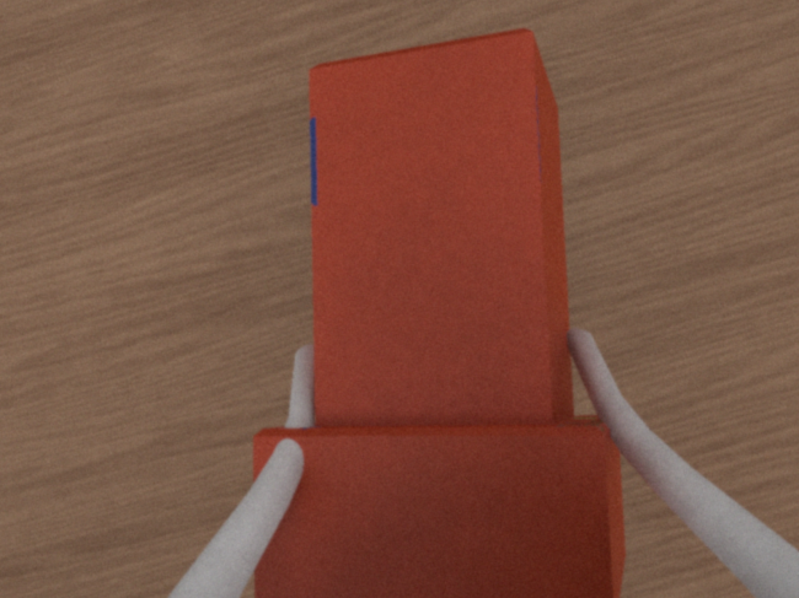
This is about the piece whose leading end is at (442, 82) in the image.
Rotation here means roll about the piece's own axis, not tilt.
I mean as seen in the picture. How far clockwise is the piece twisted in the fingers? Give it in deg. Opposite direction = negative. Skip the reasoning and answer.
-17

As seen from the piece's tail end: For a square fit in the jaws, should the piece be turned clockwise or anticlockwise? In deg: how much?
17° clockwise
